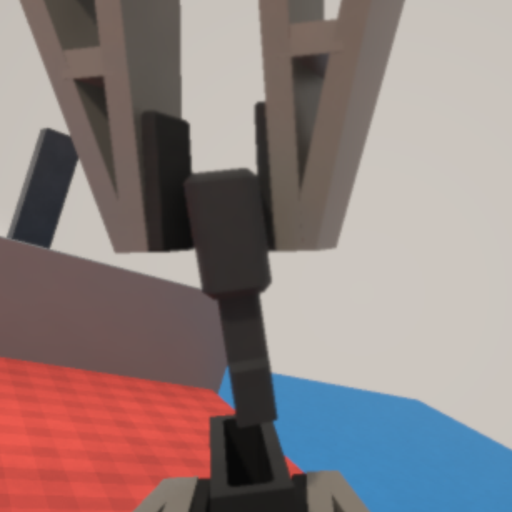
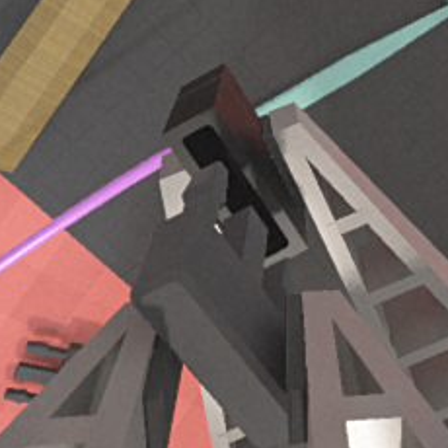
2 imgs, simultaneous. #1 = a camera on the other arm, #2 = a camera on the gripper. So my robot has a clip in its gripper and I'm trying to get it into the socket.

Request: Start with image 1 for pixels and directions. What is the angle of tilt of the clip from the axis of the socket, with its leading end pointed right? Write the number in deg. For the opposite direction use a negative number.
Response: +6
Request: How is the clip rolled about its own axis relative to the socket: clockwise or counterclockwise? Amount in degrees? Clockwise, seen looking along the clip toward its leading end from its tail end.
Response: 0°
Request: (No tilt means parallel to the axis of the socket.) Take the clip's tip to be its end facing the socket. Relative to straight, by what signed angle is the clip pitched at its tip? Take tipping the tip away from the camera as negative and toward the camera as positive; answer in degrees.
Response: -4°
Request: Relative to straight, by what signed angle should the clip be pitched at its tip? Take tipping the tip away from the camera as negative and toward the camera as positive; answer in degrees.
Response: +4°
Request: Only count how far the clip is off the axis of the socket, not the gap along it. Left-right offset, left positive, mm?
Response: -1.1 mm
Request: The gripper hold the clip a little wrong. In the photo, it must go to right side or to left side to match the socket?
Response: Left side
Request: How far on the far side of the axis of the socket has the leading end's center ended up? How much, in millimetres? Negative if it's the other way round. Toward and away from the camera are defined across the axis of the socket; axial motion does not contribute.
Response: -1.6
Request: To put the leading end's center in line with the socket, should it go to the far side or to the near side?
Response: far side
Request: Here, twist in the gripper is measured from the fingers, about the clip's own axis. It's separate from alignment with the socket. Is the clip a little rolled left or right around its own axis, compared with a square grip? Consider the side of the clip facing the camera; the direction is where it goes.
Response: right
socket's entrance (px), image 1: [245, 446]
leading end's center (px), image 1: [250, 392]
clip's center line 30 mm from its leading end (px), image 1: [218, 179]
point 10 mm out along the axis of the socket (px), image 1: [242, 379]
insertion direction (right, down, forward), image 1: [0.02, 0.99, 0.12]
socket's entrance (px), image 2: [237, 194]
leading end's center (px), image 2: [246, 222]
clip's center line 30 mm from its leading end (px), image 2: [223, 365]
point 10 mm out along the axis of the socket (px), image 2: [234, 222]
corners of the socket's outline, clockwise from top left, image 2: [179, 139], [210, 122], [291, 245], [263, 260]
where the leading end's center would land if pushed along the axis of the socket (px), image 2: [248, 198]
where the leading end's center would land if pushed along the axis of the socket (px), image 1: [253, 449]
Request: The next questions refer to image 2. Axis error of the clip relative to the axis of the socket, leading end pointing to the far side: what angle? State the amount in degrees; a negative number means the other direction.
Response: -6
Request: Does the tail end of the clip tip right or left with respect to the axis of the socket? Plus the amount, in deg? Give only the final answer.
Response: left, 3°
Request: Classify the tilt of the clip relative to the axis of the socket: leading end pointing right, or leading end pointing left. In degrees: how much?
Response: right, 3°
